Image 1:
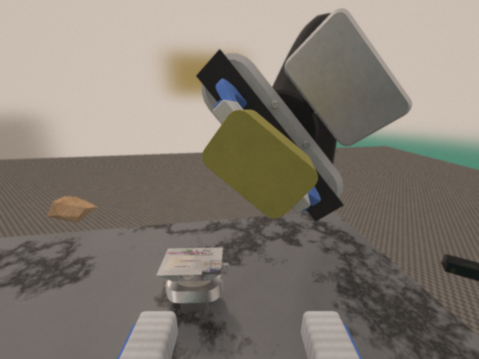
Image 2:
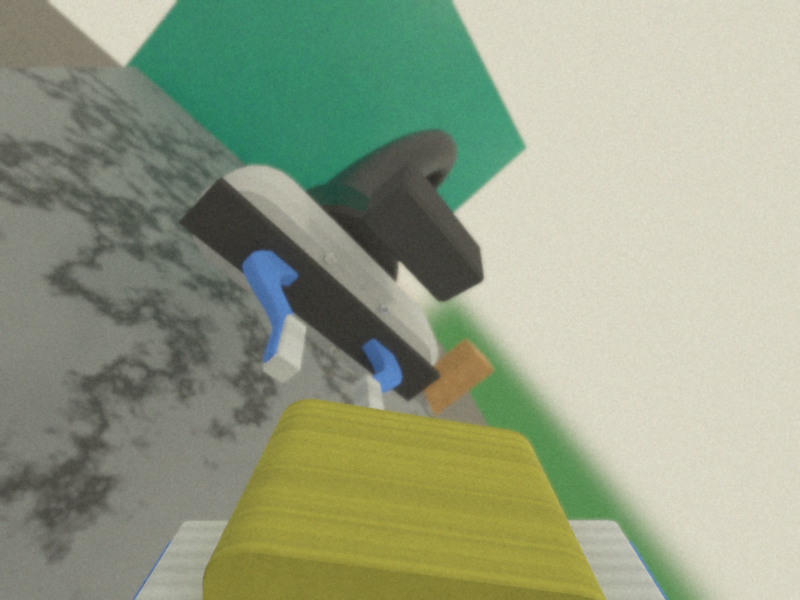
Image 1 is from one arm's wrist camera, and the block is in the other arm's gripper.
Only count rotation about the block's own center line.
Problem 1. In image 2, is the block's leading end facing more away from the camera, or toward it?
away
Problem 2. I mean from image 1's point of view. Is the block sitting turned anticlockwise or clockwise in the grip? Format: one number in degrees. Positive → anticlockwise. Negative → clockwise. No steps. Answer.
+11
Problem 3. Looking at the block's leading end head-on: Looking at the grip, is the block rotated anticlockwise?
yes
